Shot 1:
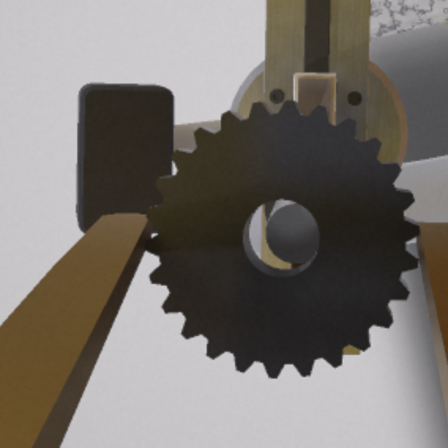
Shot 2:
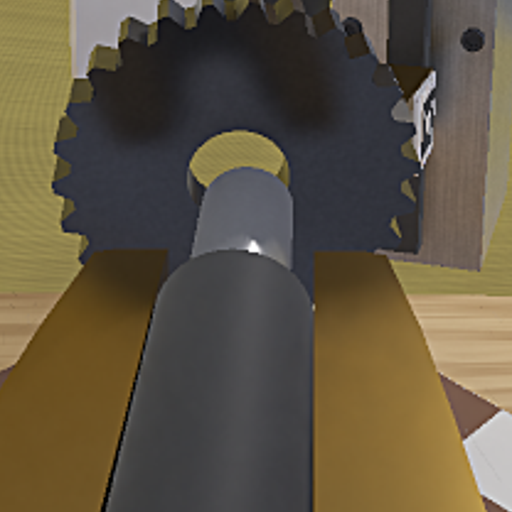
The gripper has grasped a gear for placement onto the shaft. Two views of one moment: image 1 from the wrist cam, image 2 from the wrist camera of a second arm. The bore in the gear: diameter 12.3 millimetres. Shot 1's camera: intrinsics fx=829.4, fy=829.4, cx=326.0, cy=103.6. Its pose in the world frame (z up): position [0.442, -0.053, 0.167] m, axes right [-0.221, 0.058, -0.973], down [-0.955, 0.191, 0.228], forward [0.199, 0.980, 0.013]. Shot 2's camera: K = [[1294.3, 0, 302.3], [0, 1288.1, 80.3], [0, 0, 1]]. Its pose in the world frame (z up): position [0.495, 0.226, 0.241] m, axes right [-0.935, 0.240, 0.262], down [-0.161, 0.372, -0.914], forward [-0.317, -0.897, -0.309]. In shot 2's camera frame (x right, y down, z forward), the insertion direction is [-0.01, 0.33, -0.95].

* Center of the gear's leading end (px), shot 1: (285, 232)
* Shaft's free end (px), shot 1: (295, 233)
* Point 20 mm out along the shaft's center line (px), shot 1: (290, 262)
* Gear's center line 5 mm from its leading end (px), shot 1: (282, 236)
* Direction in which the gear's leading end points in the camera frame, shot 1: [0.03, 0.04, 1.00]
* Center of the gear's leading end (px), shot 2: (238, 178)
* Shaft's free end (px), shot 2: (247, 208)
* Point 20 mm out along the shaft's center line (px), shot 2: (255, 145)
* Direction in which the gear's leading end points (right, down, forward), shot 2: [0.09, 0.35, -0.93]
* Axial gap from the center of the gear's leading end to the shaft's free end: 5.5 mm
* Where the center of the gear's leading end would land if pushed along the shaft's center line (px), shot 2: (235, 196)
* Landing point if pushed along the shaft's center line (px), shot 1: (287, 225)

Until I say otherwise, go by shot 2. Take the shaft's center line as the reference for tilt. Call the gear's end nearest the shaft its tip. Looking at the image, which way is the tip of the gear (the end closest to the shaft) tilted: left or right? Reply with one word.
right

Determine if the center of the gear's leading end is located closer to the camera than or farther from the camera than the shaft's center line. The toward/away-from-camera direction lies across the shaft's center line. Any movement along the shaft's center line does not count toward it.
Closer

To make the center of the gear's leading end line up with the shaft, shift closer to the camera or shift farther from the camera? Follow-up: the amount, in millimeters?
Farther, 1.4 mm
